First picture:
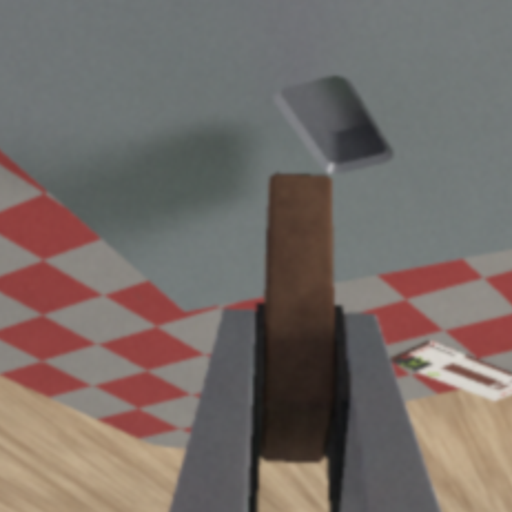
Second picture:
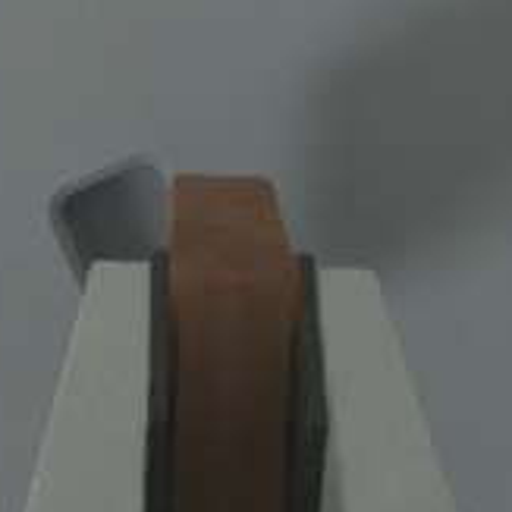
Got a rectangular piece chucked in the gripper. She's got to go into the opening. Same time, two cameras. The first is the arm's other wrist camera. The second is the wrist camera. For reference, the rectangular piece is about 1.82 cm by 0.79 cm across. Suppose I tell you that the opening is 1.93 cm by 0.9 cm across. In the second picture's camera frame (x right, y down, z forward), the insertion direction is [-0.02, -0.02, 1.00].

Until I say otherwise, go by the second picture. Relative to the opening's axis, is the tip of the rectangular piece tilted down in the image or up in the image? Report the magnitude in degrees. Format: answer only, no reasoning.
0°
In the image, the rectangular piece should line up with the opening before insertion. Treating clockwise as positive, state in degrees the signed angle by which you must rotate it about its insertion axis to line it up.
-26°
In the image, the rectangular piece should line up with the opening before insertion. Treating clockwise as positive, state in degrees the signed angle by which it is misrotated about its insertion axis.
+26°
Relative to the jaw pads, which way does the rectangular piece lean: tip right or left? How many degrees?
0°
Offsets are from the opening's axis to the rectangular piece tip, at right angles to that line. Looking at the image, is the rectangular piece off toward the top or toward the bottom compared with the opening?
It's off toward the top of the image.
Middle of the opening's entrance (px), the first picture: (335, 127)
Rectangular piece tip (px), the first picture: (297, 209)
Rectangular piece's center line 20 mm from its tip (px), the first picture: (296, 353)
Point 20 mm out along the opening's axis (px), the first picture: (338, 257)
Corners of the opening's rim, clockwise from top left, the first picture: (277, 95), (340, 78), (389, 157), (331, 171)
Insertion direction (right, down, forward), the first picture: [0.02, -0.78, 0.62]
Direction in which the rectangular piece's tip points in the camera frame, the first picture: [0.02, -0.78, 0.62]
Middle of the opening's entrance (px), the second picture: (151, 287)
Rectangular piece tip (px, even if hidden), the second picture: (217, 292)
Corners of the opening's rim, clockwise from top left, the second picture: (53, 203), (153, 158), (248, 370), (149, 415)
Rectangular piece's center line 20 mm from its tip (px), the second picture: (225, 372)
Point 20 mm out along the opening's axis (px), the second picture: (148, 358)
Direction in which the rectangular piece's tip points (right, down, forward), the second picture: [-0.02, -0.02, 1.00]
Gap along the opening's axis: 11.6 mm
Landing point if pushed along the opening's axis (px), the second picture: (213, 256)
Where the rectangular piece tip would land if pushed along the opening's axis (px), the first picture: (298, 138)
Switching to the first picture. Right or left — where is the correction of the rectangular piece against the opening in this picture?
Right
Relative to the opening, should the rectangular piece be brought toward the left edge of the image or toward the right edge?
It should be brought toward the right edge.
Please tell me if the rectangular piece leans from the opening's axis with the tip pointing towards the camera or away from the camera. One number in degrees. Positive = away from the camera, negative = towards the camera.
0
